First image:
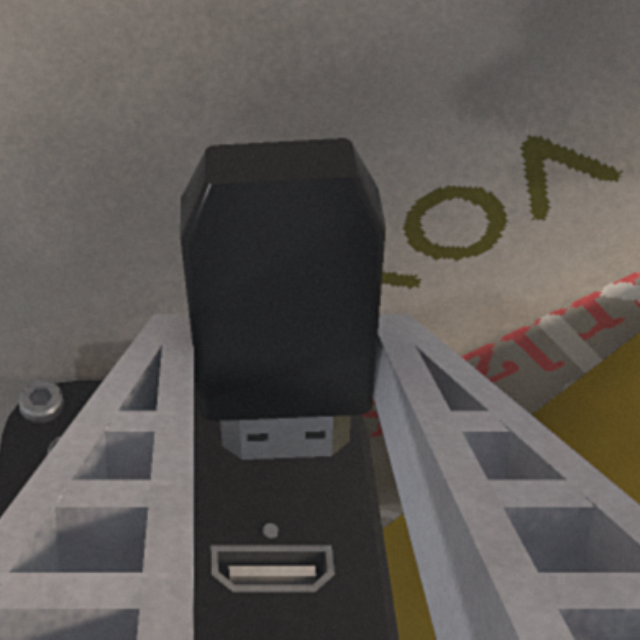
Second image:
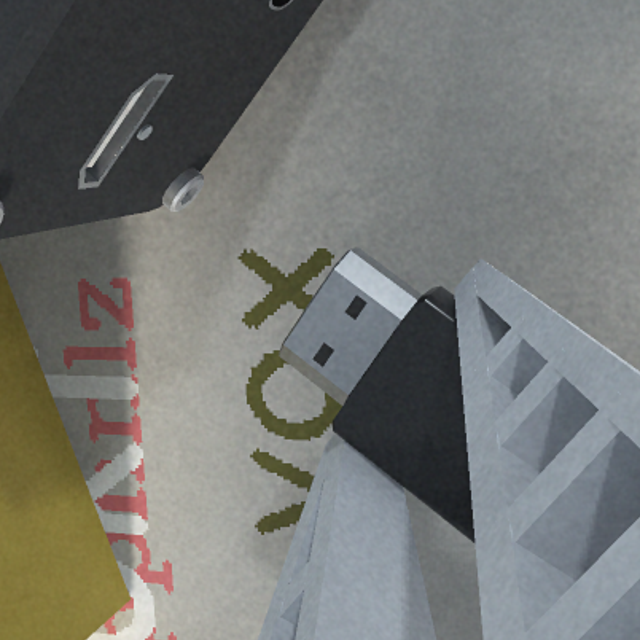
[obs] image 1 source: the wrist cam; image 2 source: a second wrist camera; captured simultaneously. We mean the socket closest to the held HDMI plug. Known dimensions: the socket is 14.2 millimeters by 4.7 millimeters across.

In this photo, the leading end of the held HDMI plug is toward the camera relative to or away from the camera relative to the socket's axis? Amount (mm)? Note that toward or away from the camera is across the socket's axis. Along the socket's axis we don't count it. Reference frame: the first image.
0.0 mm
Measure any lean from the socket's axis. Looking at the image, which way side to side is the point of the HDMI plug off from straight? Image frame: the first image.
Right
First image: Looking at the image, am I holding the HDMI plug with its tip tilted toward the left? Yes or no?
No
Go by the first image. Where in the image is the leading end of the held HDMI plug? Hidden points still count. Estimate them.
(285, 441)
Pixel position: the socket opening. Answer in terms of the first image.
(272, 568)
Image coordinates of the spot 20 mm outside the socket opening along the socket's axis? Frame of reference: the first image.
(281, 483)
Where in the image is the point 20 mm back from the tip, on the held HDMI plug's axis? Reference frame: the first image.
(283, 323)
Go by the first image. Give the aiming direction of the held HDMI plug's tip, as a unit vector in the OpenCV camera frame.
[0.07, 0.74, 0.67]
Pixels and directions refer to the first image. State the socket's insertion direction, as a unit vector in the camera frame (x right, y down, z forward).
[0.00, 0.74, 0.67]
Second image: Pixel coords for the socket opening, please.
(120, 132)
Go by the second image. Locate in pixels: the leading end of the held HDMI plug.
(313, 302)
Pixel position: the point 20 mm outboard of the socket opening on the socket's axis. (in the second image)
(255, 250)
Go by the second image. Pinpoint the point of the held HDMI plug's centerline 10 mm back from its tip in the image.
(390, 360)
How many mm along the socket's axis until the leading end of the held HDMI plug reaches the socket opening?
28.3 mm
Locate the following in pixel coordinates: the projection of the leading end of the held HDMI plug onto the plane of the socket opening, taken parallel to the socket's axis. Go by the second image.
(120, 132)
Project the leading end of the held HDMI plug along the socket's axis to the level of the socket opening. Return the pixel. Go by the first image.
(272, 568)
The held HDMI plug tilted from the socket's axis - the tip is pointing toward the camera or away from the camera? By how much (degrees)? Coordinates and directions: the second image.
1.3 deg away
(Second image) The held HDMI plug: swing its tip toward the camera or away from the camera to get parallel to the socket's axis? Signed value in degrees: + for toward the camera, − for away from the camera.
1.3
